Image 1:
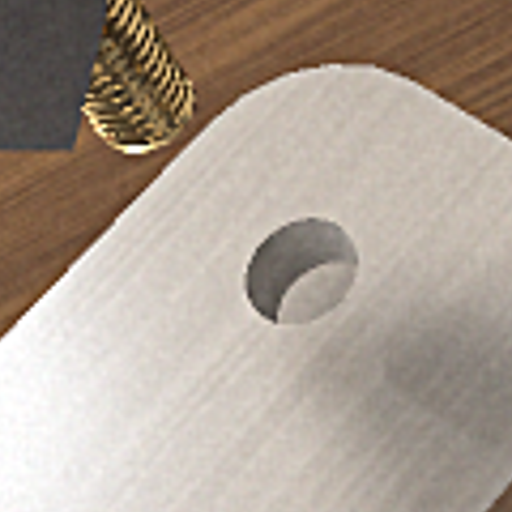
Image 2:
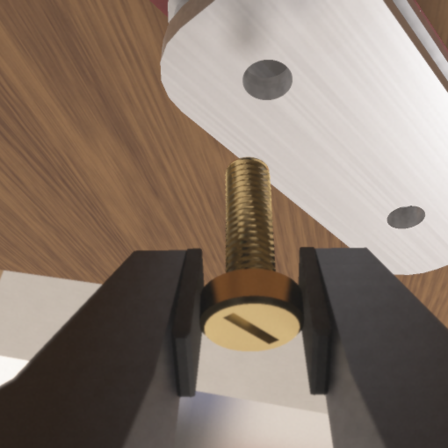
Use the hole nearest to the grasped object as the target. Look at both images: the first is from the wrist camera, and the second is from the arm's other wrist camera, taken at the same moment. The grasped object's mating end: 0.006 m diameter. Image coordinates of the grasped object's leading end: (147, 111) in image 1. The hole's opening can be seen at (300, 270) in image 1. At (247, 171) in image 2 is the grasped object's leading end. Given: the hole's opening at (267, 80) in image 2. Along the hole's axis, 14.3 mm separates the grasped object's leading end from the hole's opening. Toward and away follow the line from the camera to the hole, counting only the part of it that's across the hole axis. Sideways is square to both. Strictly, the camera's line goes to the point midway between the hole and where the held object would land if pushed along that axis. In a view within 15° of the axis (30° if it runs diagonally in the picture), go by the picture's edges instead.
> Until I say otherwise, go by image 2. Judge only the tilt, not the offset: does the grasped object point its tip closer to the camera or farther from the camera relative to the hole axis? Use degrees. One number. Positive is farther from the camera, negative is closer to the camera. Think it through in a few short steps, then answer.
If it were straight, the grasped object would be seen about 48° from end-on
It's seen about 45° from end-on
Its back end leans 48 - 45 = 3° closer to the camera, so its tip points farther from the camera
Answer: +3
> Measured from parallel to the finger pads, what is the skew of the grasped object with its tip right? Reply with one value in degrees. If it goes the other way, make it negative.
-1
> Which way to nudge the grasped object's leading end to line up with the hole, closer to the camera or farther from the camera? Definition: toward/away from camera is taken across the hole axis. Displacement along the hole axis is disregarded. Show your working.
Image 2: tip at (247, 171), hole at (267, 80)
Image 1: tip at (147, 111), hole at (300, 270)
Let g be the gap along the axis, d the offset away from image 2's camera, and s the offset to the right in image 2
s ≈ -3.0 mm
In image 2 it looks 11.6 mm out along the axis: 0.63 g + 0.78 d + 0.02 s = 11.6
In image 1 it looks -1.9 mm across the axis (right is positive): -0.91 d - 0.41 s = -1.9
Solving: g = 14.2 mm, d = 3.4 mm
Answer: Closer
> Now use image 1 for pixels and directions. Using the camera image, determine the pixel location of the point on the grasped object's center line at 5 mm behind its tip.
(113, 58)
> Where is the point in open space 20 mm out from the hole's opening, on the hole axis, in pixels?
(162, 75)
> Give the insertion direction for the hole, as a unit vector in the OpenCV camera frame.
[0.41, 0.65, 0.63]
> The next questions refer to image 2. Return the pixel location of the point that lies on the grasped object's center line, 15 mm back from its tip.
(250, 262)
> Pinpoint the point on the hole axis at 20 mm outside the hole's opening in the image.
(272, 187)
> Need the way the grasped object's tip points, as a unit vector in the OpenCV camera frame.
[-0.03, -0.79, 0.62]
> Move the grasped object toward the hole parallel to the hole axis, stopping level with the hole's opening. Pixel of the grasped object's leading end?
(247, 99)
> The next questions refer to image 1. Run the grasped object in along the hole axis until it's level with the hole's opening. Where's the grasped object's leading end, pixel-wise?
(244, 243)
